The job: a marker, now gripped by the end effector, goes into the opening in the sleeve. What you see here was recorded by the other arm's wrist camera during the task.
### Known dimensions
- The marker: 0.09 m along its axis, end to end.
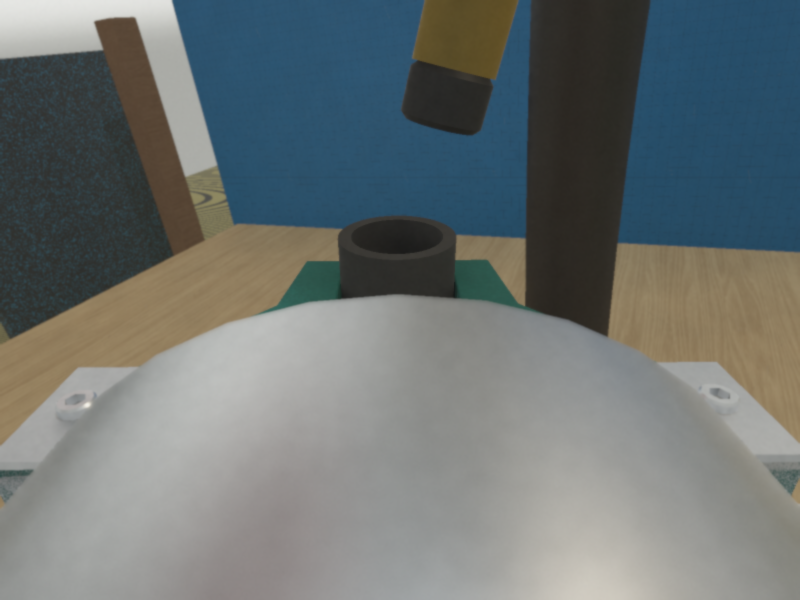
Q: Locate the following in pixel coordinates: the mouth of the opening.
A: [397, 235]
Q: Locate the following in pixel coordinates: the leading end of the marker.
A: [439, 125]
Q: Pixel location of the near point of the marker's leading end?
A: [441, 130]
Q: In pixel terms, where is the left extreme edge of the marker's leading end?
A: [405, 117]
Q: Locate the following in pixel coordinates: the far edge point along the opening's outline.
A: [398, 219]
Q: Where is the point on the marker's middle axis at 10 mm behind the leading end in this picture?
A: [455, 62]
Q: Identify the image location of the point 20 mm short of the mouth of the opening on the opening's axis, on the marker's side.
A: [396, 118]
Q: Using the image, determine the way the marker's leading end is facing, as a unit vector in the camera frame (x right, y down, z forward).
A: [-0.23, 0.87, 0.43]
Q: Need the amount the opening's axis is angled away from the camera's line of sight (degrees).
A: 68
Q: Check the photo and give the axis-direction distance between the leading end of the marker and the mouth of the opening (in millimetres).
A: 18.1
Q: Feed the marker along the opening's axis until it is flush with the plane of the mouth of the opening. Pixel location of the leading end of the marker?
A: [436, 226]
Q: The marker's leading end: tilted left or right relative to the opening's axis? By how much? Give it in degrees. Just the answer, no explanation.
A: 13° left
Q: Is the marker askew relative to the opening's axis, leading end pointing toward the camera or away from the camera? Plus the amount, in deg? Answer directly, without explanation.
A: 3° toward
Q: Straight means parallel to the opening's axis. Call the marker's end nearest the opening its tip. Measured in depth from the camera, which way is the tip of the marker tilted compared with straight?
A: Toward the camera
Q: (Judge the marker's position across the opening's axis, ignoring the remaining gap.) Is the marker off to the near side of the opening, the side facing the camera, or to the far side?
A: far
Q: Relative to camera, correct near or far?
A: Near
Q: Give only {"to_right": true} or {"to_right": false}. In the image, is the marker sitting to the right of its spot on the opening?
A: {"to_right": true}
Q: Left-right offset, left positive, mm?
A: -7.2 mm
